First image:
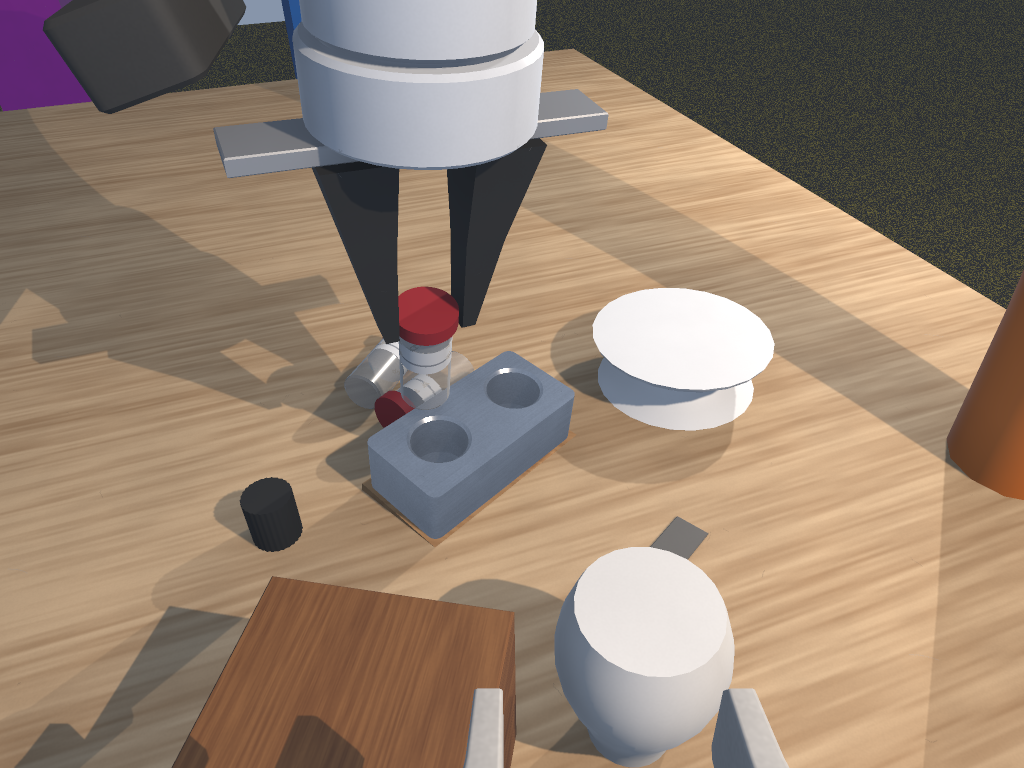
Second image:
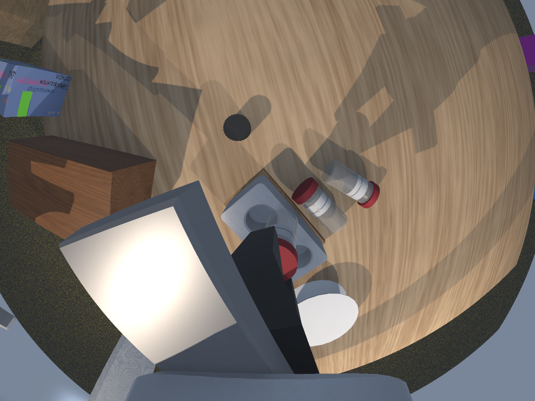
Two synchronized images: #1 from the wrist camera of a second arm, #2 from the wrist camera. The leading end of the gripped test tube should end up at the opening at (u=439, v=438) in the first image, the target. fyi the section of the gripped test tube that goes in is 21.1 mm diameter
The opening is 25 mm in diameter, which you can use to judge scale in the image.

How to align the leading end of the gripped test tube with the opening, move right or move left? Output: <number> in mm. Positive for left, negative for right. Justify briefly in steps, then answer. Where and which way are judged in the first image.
Tip at [425, 391], opening at [439, 438]
Gap along the axis ≈ 12.2 mm
Pushed straight in, it lands at [425, 411]
Its miss has a component of 13.3 px left
Scale that way ≈ 2.31 px/mm
Offset = 13.3 / 2.31 = 5.8 mm
So: -5.8
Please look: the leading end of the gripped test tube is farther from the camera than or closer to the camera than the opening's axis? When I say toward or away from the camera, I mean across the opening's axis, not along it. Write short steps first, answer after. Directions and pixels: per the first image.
The first image: tip at [425, 391], opening at [439, 438]
The second image: tip at [283, 221], opening at [261, 220]
Let g be the gap along the axis, d the offset away from the first image's camera, and s the offset to the right in the first image
s ≈ -5.8 mm
In the first image it looks 20.2 mm out along the axis: 0.68 g + 0.73 d + 0.01 s = 20.2
In the second image it looks 15.7 mm across the axis (right is positive): 1.0 d + 0.09 s = 15.7
Solving: g = 12.4 mm, d = 16.2 mm
So: farther
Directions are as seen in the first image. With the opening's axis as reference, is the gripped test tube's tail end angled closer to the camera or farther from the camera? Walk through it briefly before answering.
If it were straight, the gripped test tube would be seen about 47° from end-on
It's seen about 38° from end-on
Its tail end leans 47 - 38 = 9° closer to the camera, so its tip points farther from the camera
So: closer
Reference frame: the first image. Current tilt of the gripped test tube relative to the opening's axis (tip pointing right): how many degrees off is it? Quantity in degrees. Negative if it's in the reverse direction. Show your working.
Tip at [425, 391]
50 mm back along its center line: [425, 310]
If it were straight, that would be at [423, 297]
The difference has a component of 2.6 px right
At about 2.63 px/mm, that's 2.6 / 2.63 = 1.0 mm
Its tail end leans asin(1.0 / 50) = 1° that way, so its tip points left
So: -1
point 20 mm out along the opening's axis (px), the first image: [439, 404]
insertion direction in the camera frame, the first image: [-0.06, 0.74, 0.67]
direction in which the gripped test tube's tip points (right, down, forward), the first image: [-0.10, 0.63, 0.77]
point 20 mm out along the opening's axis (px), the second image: [259, 233]
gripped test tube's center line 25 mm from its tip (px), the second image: [279, 239]
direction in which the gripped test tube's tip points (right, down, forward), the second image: [0.19, -0.36, 0.91]
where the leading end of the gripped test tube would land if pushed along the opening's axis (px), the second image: [282, 214]
